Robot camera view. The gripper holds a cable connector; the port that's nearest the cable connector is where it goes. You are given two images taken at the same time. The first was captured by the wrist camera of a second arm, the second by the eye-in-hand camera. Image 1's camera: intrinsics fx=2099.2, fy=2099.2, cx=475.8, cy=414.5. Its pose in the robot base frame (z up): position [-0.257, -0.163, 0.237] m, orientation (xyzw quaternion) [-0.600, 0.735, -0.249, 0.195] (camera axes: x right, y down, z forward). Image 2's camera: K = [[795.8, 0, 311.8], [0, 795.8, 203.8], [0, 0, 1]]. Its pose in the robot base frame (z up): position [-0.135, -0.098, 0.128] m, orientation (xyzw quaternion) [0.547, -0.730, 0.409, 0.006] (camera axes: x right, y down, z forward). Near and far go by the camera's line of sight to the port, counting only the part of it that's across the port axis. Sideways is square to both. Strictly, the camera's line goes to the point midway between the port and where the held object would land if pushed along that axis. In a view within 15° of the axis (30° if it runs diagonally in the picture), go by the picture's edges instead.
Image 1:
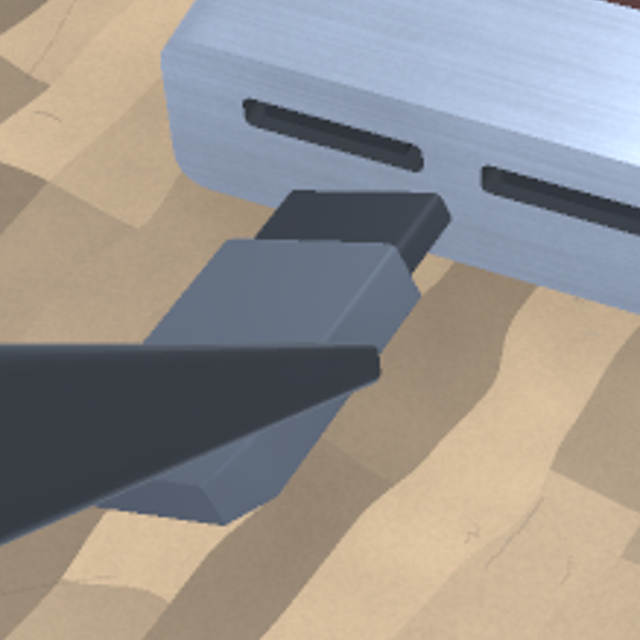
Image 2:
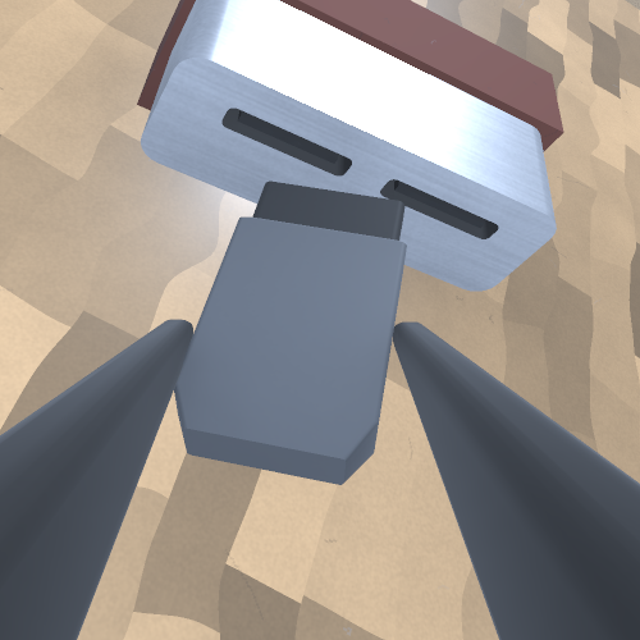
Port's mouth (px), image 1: [332, 135]
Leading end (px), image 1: [369, 205]
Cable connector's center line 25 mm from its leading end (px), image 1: [270, 334]
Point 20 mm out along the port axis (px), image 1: [272, 238]
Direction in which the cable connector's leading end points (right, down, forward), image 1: [0.47, -0.70, 0.54]
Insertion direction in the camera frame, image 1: [0.35, -0.75, 0.57]
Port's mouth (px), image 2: [288, 143]
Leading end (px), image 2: [333, 200]
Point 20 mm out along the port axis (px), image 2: [275, 219]
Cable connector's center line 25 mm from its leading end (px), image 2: [306, 301]
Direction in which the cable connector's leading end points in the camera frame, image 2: [0.20, -0.66, 0.73]
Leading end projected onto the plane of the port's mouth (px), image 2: [337, 159]
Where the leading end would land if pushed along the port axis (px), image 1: [401, 147]

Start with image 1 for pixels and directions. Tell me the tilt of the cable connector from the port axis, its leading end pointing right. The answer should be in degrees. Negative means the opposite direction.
7

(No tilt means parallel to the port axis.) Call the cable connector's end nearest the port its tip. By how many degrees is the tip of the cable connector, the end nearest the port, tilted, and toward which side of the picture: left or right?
7° to the right

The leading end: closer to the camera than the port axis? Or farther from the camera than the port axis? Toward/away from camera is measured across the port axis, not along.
Closer

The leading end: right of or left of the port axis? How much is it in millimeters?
8.9 mm right

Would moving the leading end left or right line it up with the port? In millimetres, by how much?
8.9 mm left

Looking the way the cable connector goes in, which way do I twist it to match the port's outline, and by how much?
Clockwise, 26°

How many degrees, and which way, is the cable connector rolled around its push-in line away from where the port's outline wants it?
26° counterclockwise.

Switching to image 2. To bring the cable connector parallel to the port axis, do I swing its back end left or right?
Right
